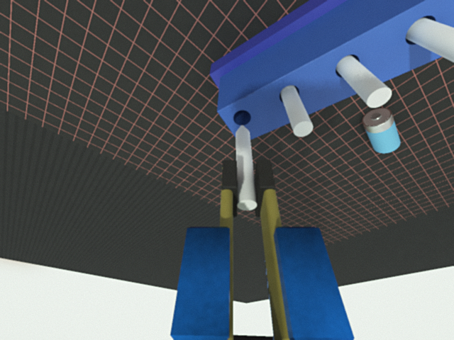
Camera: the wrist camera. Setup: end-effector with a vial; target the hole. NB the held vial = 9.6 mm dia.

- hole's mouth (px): (242, 118)
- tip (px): (242, 126)
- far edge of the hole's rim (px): (242, 125)
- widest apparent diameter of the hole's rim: 18 px
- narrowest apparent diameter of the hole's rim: 15 px
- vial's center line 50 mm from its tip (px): (245, 180)
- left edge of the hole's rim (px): (233, 118)
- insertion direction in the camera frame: [0.02, -0.74, 0.68]
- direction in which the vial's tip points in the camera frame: [0.02, -0.74, 0.68]
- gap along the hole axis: 1.6 mm
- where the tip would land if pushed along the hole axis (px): (242, 125)
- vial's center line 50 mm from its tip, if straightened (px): (245, 180)
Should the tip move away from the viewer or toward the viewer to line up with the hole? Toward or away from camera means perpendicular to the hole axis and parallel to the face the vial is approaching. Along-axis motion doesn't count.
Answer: toward
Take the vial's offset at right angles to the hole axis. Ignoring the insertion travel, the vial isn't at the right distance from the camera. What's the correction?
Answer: Bring it closer to the camera.
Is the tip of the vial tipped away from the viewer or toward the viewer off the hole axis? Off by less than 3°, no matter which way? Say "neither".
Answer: neither
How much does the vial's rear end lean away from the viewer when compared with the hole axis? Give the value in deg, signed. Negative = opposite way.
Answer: 0.0
